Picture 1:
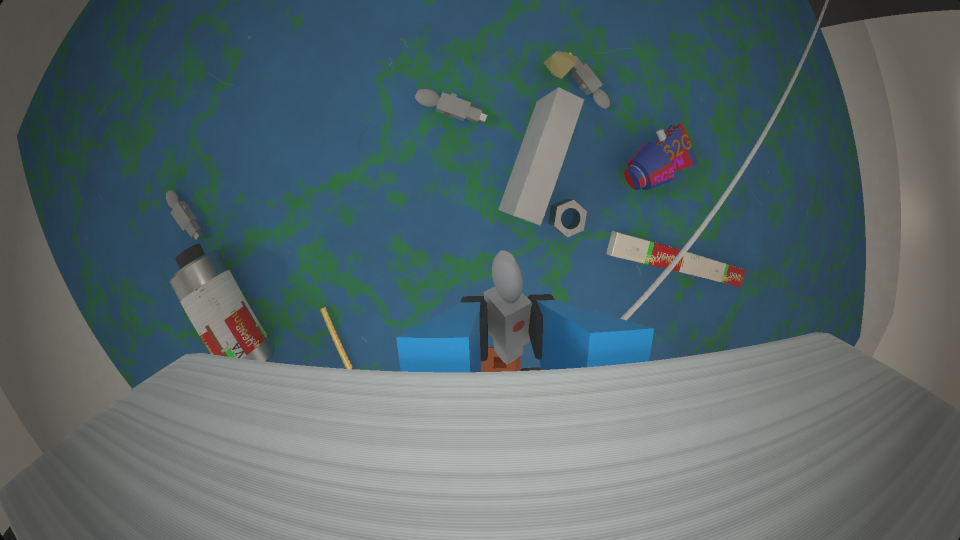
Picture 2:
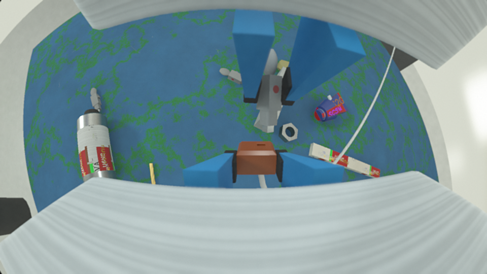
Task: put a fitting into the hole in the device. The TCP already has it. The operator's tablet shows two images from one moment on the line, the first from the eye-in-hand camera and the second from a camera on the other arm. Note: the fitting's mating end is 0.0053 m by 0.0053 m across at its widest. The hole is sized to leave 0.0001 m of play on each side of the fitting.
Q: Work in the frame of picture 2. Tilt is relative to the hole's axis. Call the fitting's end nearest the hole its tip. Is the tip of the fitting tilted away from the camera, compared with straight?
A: No
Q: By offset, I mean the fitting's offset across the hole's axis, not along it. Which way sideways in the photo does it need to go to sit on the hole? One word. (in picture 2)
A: left
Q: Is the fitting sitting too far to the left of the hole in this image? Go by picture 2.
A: No
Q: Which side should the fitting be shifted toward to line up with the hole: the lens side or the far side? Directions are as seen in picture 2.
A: the far side
